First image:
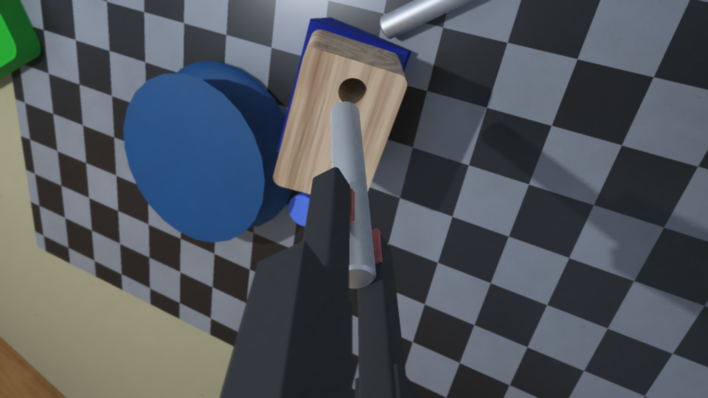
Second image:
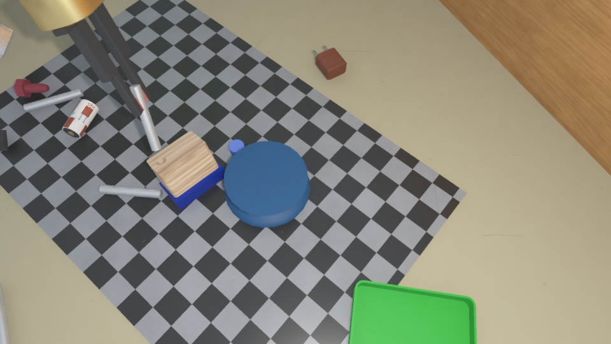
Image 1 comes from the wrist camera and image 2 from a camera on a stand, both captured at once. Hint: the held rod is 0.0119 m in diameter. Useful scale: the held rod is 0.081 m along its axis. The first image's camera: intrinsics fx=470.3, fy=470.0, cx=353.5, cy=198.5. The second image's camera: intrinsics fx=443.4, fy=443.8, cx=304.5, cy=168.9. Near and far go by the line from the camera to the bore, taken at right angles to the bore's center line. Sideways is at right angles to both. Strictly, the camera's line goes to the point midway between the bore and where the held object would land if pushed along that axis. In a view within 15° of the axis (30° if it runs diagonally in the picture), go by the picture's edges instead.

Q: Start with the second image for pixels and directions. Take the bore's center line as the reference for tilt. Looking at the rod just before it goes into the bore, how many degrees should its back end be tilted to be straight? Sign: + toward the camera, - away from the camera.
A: +9°
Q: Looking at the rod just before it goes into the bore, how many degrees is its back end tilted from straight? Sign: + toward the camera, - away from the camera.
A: -9°
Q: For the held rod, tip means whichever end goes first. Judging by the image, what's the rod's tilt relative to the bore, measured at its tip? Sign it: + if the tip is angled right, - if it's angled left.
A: -13°
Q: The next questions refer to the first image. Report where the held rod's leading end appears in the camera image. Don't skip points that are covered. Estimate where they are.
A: (344, 112)
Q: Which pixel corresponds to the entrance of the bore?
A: (352, 92)
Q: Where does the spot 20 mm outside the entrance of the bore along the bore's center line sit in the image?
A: (352, 107)
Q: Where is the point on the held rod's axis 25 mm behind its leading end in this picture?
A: (347, 152)
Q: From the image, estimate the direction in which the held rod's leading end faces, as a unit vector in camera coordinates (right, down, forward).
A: [-0.05, -0.72, 0.69]
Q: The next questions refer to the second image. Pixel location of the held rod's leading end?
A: (156, 149)
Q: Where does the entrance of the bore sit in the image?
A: (161, 161)
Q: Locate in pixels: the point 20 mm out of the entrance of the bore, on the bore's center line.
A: (153, 149)
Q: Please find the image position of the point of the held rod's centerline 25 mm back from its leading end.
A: (150, 130)
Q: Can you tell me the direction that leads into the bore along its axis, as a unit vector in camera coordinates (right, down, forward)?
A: [0.27, 0.70, 0.66]
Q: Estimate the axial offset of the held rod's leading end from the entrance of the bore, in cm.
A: 1.88
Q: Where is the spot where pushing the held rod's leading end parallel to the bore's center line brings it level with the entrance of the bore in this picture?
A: (164, 160)
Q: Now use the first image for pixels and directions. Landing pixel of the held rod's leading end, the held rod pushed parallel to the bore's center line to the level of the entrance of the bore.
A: (345, 97)
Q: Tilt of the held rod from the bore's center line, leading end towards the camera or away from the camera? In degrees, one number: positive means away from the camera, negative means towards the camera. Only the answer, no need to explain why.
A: -16
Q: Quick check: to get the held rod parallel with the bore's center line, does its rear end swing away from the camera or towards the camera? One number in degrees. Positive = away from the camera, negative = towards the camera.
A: -16
